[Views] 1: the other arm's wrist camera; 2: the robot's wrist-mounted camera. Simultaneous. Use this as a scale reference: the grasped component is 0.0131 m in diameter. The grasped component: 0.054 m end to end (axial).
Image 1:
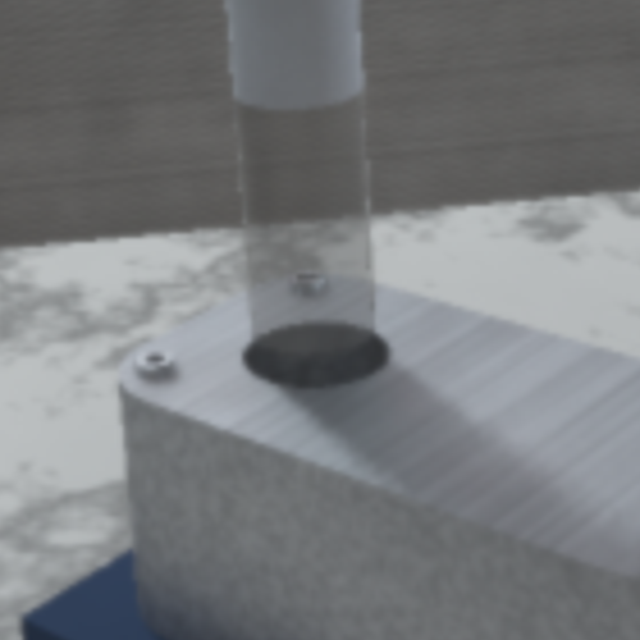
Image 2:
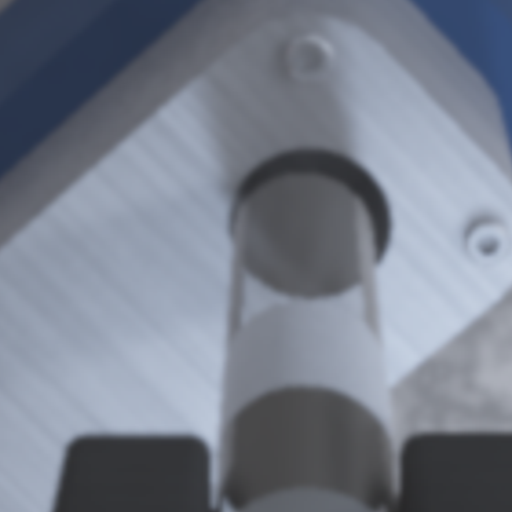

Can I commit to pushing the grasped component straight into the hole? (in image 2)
Yes. It's lined up and straight, so slide it straight in.
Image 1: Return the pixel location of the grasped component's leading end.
(314, 335)
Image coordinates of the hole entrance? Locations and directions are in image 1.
(316, 354)
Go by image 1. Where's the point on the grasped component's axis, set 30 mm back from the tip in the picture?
(296, 61)
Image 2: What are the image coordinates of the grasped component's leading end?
(302, 233)
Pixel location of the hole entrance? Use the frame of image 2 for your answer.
(310, 224)
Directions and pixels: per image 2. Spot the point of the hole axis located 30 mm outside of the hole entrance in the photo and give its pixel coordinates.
(307, 379)
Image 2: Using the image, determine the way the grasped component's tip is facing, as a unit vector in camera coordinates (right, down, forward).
[0.02, -0.26, 0.96]
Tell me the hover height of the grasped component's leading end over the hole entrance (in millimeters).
2.5 mm
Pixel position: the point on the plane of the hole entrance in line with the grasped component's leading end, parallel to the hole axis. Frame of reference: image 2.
(303, 222)
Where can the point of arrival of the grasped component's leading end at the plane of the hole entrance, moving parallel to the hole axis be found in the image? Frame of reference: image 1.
(315, 356)
